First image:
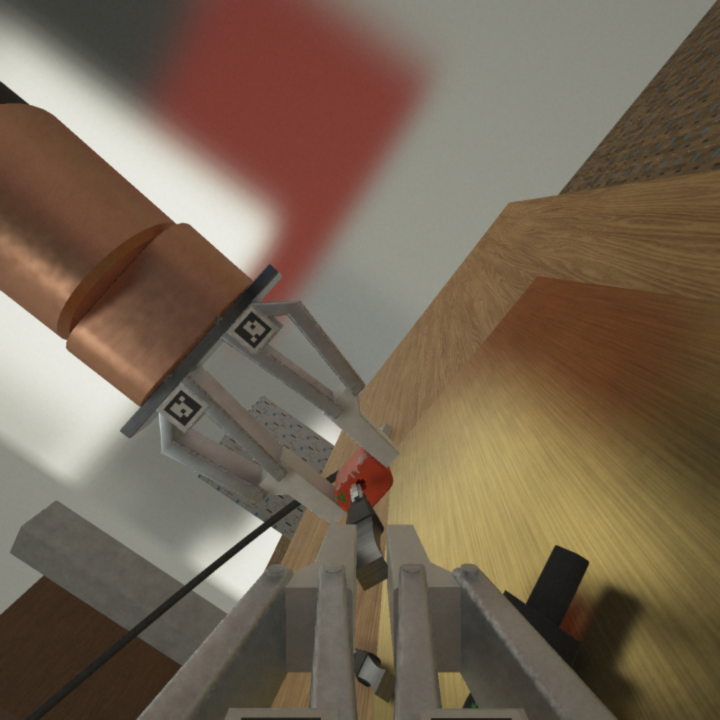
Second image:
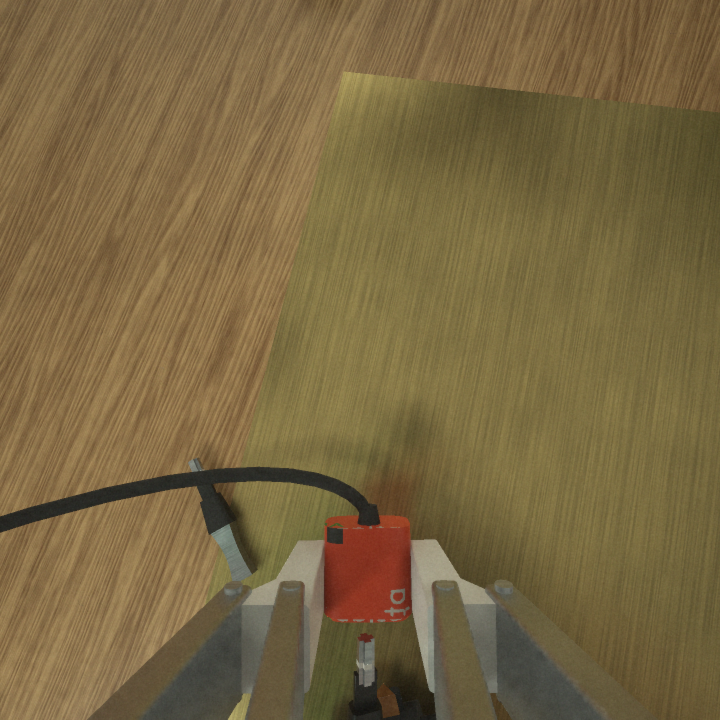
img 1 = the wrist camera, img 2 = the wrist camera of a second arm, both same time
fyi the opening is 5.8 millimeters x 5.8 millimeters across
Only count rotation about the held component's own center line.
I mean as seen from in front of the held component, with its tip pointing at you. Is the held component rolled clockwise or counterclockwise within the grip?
clockwise
